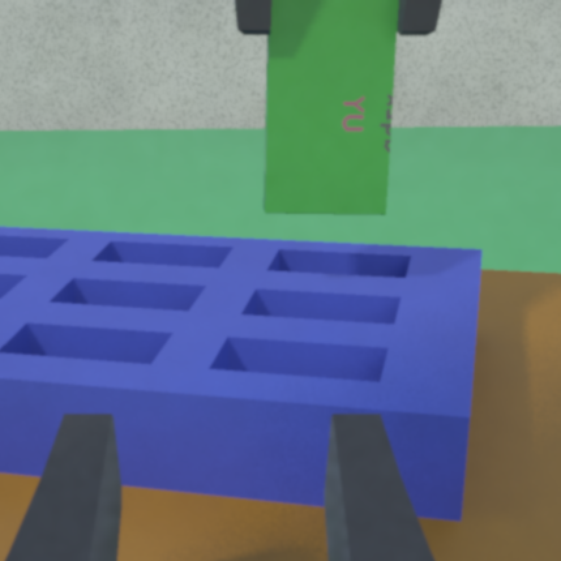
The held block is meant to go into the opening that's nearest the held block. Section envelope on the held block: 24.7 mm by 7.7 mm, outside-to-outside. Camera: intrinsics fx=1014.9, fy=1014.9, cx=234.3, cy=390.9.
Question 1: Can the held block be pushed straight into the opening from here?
Not yet. Swing the held block's top 11° closer to the camera, pivoting on its leading end. Turn it 15° clockwise, as seen from its top. Shift the held block 7.2 mm closer to the camera. Then guide it straight in.
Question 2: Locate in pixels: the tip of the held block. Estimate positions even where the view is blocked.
[323, 211]
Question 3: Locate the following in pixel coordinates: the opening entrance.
[321, 305]
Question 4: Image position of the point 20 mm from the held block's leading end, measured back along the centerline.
[327, 111]
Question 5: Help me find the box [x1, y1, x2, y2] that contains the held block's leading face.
[262, 208, 386, 215]
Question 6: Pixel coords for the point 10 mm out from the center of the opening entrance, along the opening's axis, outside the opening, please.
[322, 260]
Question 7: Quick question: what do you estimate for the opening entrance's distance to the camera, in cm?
21.3 cm
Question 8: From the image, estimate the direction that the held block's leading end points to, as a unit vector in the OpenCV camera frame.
[-0.02, 0.96, 0.29]
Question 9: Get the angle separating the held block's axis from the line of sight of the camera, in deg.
83
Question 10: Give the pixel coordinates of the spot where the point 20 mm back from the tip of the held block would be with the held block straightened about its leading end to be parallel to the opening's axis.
[324, 113]
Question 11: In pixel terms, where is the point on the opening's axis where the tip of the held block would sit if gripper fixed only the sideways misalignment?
[322, 222]
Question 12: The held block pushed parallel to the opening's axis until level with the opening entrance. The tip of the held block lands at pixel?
[322, 292]
